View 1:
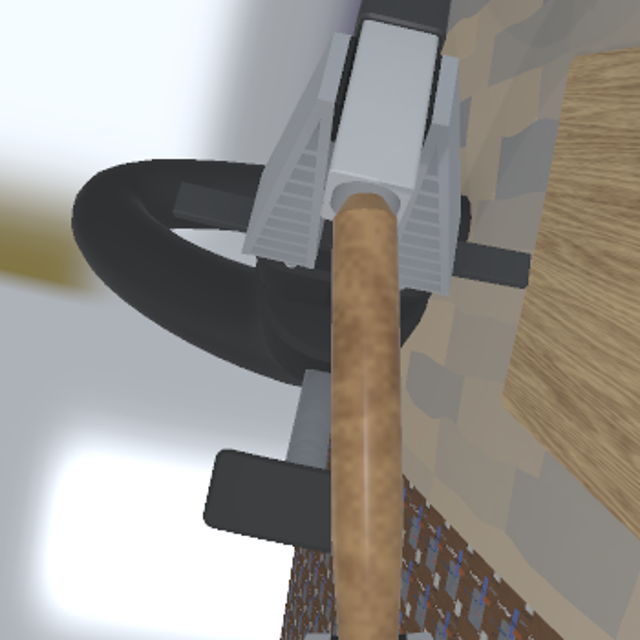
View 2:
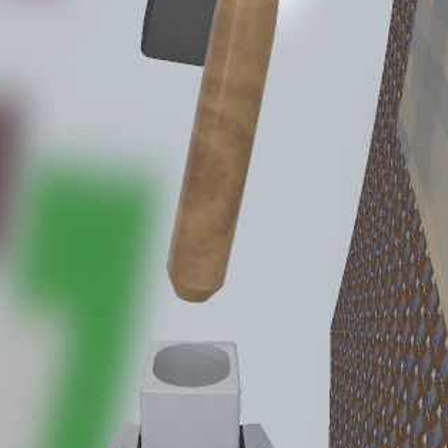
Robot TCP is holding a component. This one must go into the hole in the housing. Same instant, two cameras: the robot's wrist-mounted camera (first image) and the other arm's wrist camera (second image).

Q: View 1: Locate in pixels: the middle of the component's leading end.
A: [365, 203]

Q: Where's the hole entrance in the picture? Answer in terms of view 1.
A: [364, 204]

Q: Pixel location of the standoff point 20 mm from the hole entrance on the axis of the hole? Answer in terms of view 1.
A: [345, 302]

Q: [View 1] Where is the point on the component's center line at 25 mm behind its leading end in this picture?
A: [366, 351]

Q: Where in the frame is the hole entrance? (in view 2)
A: [191, 363]

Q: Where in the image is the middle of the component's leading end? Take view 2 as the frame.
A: [190, 292]

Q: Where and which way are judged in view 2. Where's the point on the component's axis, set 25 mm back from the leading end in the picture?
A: [215, 169]

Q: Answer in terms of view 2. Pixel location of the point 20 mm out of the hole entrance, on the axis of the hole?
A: [192, 255]

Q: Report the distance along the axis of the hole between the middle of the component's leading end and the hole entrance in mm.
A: 8 mm

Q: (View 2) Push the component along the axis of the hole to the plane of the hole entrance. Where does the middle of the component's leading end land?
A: [190, 329]

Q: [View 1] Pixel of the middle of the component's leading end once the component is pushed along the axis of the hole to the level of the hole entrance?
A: [373, 163]

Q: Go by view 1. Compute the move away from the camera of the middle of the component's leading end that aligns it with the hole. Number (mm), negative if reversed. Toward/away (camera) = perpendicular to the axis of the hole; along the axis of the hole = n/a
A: +16

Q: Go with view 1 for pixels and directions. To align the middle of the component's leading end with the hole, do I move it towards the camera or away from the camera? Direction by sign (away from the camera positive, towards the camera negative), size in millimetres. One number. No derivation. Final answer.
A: +16

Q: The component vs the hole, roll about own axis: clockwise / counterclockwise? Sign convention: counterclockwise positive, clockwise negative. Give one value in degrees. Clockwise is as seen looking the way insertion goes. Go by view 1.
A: +9.8

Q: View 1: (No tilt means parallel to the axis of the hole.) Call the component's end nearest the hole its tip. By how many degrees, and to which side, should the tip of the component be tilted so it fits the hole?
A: 10.3° to the right

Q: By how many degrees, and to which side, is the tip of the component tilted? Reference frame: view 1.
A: 10.3° to the left

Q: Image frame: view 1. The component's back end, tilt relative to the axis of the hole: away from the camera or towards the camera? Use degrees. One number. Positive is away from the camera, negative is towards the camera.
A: +4.8

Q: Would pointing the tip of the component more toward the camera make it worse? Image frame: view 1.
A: Yes

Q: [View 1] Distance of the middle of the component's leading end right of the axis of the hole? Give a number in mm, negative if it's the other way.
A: 0
